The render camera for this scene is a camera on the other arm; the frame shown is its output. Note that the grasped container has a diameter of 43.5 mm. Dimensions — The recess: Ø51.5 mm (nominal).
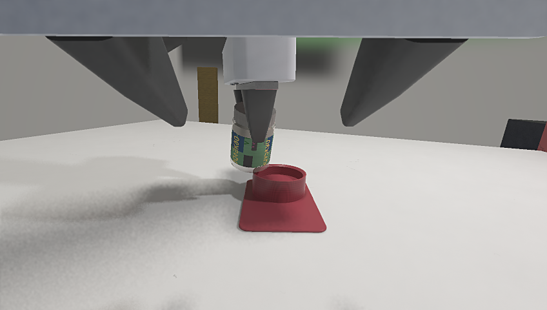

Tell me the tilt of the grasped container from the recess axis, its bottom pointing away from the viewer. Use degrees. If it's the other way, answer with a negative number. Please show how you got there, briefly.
If it were straight, the grasped container would be seen about 73° from end-on
It's seen about 57° from end-on
Its top leans 73 - 57 = 16° toward the viewer, so its bottom points away from the viewer
Answer: 16
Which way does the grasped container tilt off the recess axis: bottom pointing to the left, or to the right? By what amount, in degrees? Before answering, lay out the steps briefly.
Bottom at (249, 162)
20 mm back along its center line: (251, 146)
If it were straight, that would be at (250, 144)
The difference has a component of 1.6 px to the right
At about 0.92 px/mm, that's 1.6 / 0.92 = 1.7 mm
Its top leans asin(1.7 / 20) = 5° that way, so its bottom points to the left
Answer: left, 5°
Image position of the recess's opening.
(279, 171)
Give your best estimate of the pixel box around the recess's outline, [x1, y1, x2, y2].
[256, 164, 303, 180]
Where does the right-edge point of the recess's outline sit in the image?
(302, 172)
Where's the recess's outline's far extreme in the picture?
(278, 164)
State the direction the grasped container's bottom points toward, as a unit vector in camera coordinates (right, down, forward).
[-0.14, 0.85, 0.51]
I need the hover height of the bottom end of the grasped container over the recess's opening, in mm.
6.6 mm
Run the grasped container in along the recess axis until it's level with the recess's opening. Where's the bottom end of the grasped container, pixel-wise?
(249, 167)
